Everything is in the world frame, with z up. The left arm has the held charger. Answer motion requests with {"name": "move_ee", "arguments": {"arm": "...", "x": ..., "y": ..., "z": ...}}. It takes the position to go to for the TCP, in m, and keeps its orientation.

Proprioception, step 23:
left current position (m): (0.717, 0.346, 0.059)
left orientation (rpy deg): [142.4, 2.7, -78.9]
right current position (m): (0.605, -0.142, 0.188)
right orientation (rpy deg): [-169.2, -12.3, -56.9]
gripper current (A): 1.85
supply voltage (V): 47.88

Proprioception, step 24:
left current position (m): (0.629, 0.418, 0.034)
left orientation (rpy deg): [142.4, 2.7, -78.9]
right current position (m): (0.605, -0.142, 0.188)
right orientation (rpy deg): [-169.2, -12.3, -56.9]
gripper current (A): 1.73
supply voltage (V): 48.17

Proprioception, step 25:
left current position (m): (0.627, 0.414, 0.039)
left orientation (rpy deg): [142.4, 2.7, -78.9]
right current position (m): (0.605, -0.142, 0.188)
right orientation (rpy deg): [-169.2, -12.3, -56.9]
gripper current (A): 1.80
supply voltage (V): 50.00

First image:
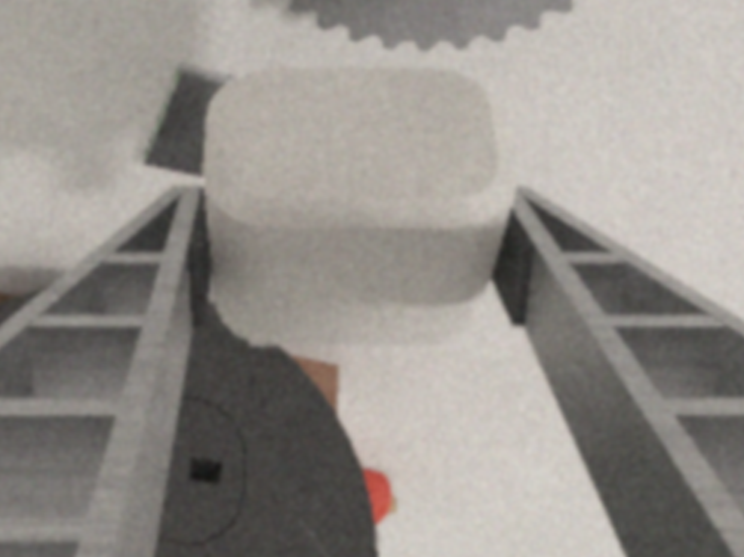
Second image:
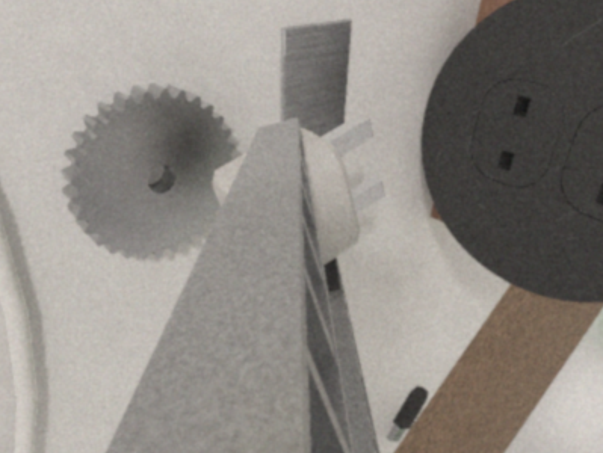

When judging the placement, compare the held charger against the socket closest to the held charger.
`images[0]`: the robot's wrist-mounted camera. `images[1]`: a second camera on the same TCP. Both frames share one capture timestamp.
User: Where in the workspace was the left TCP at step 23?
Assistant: (0.717, 0.346, 0.059)
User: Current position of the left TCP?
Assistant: (0.627, 0.414, 0.039)
